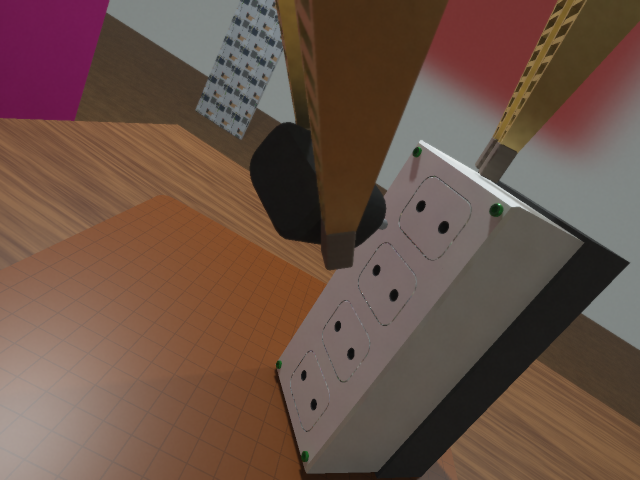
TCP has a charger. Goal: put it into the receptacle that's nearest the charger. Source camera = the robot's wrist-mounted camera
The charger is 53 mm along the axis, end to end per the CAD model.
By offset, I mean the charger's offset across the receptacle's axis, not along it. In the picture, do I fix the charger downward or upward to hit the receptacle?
Fix it upward in the picture.
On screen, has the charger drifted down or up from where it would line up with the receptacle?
Down
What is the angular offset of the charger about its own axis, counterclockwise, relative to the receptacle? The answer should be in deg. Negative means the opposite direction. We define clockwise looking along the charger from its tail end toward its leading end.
-13.6
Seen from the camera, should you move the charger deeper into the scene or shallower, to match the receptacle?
Shallower
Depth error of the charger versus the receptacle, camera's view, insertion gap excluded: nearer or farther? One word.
farther
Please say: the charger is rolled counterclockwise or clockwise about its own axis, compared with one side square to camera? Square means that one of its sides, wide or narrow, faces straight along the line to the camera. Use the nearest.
Clockwise
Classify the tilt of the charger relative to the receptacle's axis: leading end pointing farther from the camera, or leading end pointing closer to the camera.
Farther
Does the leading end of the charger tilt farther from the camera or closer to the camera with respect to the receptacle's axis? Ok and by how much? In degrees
Farther, 21.8 degrees
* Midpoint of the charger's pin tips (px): [371, 207]
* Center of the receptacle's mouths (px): [431, 216]
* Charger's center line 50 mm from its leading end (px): [288, 179]
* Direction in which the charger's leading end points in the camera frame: [0.62, 0.10, 0.78]
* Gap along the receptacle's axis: 2.90 cm
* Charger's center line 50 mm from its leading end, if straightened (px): [262, 161]
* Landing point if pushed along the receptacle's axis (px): [420, 227]
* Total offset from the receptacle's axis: 0.71 cm
